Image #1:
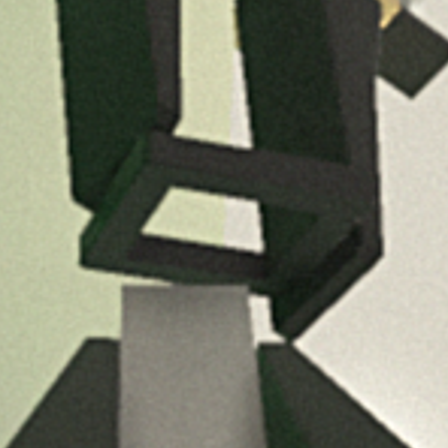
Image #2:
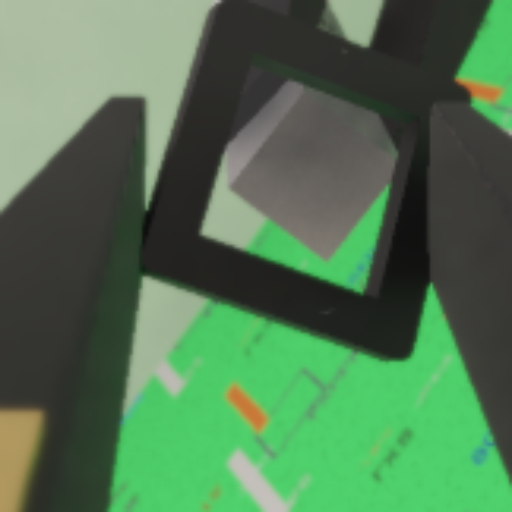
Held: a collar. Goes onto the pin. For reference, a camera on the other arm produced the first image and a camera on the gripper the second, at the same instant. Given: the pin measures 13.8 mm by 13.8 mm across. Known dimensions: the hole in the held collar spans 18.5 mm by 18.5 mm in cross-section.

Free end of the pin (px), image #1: x=182, y=335
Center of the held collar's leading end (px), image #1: x=220, y=236
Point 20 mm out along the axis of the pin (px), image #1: x=177, y=234
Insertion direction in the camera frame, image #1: [-0.04, 0.46, -0.89]
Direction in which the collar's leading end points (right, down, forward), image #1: [-0.03, 0.82, -0.57]
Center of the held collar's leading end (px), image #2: x=300, y=179
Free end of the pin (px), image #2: x=315, y=177
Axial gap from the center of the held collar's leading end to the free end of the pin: 16.9 mm
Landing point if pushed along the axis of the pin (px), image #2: x=290, y=137
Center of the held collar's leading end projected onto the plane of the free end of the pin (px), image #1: x=227, y=323

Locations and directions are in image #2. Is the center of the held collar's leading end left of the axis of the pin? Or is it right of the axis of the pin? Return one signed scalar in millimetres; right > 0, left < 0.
-1.6

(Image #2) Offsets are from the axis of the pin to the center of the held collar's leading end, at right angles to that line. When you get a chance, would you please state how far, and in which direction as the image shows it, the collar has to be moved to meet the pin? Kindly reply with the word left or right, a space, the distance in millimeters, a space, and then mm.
right 1.6 mm

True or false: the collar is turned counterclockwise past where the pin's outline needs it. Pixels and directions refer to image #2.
True

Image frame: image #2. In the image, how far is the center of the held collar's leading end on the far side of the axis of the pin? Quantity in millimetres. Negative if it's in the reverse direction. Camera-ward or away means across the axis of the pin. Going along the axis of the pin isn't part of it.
-5.0

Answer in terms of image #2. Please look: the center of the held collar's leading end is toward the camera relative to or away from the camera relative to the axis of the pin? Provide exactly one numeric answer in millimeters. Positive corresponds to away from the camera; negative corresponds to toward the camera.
-5.0

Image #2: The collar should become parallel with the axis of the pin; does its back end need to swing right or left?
Left

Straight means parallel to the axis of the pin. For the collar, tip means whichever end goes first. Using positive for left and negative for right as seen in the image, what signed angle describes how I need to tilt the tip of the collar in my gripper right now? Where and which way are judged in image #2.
-22°

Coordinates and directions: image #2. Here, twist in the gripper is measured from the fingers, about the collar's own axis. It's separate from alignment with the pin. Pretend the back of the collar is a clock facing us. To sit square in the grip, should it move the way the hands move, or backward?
It should move backward, 16°.

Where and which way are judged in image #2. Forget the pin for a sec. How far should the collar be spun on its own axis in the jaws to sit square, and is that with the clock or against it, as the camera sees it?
16 degrees against the clock

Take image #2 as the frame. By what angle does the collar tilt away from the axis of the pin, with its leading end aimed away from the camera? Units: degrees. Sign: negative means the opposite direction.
18

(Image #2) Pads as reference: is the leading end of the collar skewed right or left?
Left
